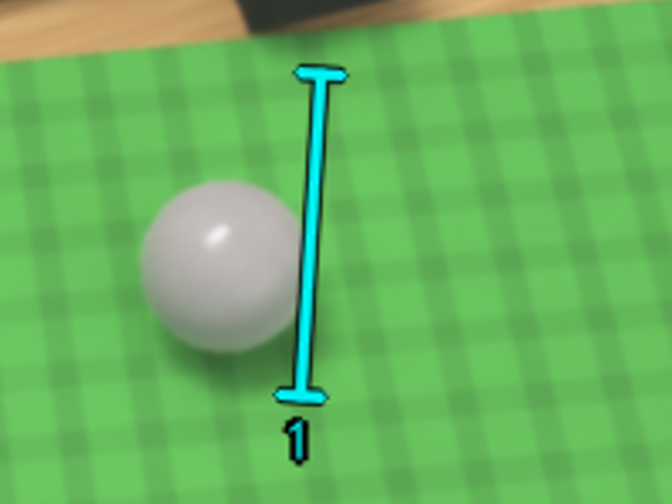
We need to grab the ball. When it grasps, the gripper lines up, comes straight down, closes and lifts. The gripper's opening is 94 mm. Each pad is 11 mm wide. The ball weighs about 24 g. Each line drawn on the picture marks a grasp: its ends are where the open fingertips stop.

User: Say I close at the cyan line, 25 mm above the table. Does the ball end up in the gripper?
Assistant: No.
